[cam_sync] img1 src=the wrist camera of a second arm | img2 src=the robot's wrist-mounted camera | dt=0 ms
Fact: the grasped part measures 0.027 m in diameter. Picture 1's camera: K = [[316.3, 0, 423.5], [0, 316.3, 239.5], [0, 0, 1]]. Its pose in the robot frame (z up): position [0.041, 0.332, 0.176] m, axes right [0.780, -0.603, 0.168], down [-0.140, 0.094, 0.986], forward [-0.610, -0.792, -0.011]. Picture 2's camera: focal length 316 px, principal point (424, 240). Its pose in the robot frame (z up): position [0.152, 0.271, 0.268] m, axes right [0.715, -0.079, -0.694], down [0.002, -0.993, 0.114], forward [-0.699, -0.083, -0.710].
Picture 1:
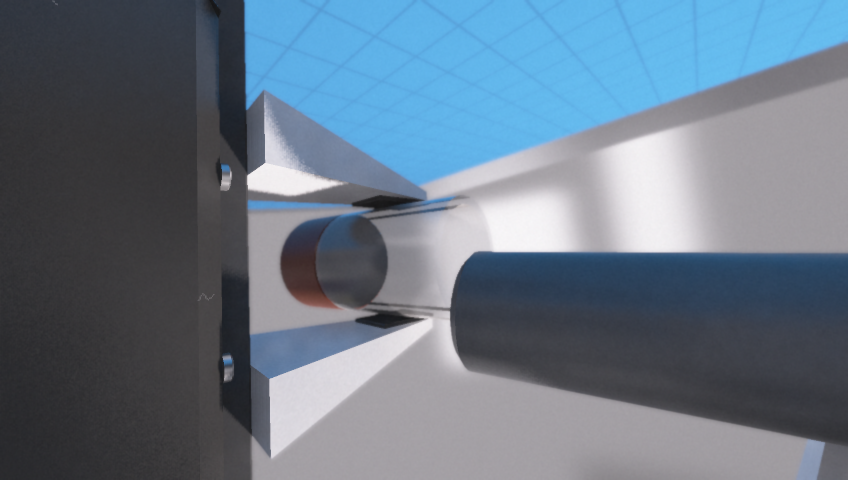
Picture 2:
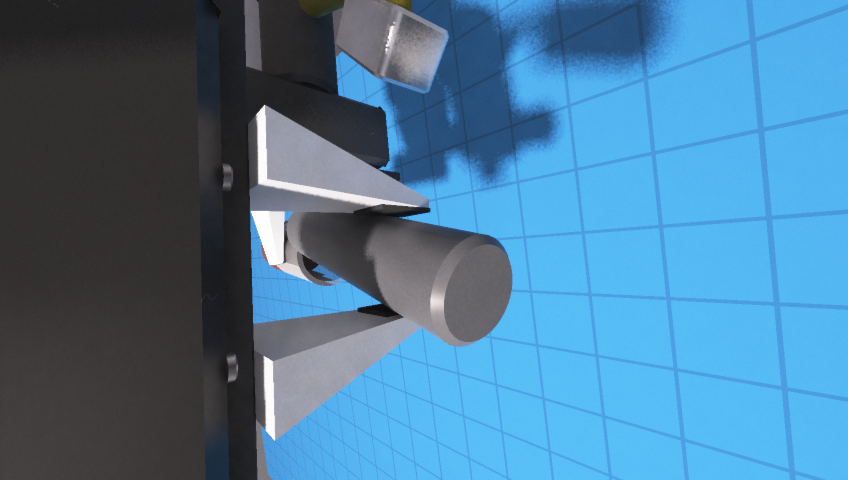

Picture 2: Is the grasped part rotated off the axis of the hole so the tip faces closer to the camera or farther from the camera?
farther
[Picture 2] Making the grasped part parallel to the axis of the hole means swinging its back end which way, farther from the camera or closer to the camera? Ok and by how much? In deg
farther, 1.7°
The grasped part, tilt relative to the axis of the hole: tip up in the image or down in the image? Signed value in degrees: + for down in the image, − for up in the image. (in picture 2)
-6.9
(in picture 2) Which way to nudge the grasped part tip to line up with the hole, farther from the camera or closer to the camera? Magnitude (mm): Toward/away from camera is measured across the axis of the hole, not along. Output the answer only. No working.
farther, 13.3 mm
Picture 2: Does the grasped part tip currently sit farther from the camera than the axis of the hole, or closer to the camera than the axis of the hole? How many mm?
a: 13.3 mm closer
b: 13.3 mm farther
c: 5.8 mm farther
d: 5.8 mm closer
a
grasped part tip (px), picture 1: (470, 308)
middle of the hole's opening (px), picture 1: (469, 257)
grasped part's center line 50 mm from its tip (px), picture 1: (770, 338)
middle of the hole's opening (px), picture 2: (330, 253)
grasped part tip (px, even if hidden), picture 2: (314, 228)
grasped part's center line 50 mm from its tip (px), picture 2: (360, 246)
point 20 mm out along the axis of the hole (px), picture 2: (347, 256)
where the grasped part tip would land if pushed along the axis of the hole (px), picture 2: (309, 228)
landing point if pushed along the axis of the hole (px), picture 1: (446, 307)
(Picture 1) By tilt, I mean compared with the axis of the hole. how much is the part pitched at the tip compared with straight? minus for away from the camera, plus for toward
+6.8°
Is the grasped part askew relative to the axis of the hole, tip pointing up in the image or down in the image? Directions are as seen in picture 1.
up
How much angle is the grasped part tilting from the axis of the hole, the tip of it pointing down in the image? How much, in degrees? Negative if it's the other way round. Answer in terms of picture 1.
-1.9
